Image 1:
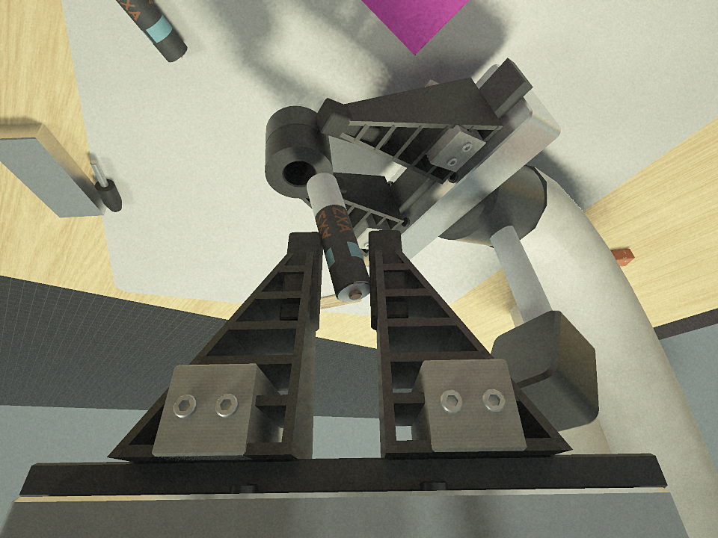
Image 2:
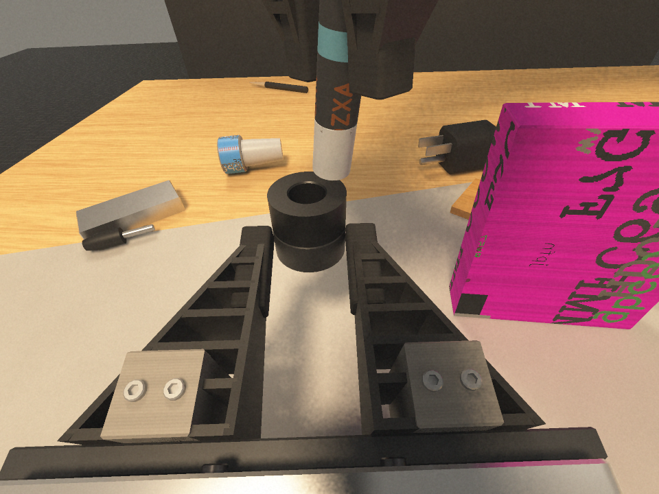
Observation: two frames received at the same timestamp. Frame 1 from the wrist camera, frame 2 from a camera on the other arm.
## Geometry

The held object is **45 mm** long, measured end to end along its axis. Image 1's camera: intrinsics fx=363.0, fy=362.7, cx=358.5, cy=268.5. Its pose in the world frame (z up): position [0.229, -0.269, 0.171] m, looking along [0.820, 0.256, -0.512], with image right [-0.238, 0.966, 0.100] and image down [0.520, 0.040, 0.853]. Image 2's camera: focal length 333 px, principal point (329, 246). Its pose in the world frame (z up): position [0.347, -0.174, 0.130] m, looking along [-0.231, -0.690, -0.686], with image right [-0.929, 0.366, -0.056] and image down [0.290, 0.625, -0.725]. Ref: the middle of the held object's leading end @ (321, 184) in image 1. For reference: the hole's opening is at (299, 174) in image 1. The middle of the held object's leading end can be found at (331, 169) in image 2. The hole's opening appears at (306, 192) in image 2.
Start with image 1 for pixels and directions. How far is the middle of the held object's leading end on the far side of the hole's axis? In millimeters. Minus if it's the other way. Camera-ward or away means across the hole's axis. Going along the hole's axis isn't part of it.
-4

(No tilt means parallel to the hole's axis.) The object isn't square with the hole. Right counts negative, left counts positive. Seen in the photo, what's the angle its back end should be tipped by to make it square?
8°

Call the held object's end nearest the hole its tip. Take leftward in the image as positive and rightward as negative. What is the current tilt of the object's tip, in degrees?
8°

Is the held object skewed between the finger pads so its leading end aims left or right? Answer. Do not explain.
Left

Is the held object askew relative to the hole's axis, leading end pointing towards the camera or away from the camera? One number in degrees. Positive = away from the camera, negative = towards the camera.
1

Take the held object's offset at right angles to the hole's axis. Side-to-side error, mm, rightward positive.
7 mm
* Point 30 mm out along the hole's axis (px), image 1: (303, 239)
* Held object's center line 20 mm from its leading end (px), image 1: (335, 228)
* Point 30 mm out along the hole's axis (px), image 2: (300, 89)
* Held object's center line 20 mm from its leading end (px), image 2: (338, 99)
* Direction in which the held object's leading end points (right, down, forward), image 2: [-0.07, 0.65, 0.76]
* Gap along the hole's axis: 10 mm
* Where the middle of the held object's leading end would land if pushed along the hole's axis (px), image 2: (331, 199)
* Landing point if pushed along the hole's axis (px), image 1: (319, 164)
